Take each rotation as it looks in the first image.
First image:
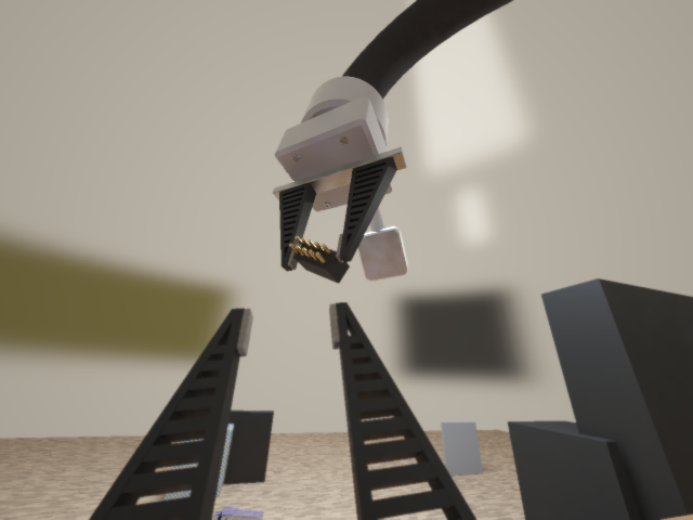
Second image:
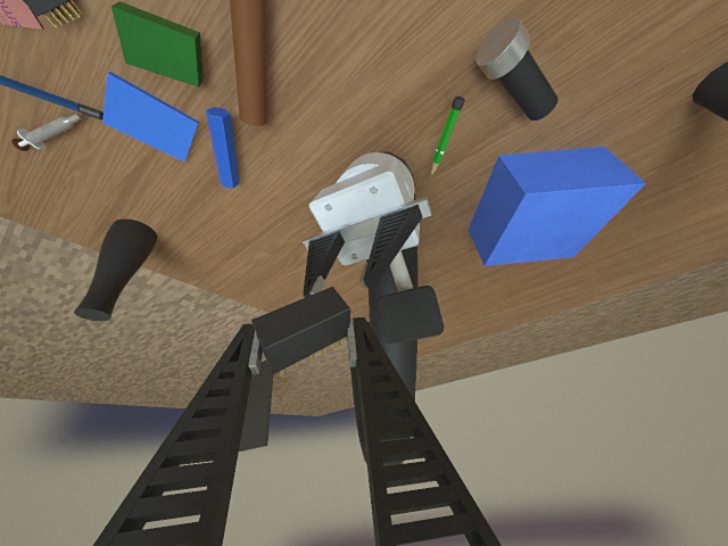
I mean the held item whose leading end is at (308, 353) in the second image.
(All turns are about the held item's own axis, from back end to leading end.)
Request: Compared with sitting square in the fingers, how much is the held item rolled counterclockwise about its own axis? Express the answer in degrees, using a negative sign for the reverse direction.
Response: -27.0

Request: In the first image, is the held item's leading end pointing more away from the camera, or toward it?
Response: Toward
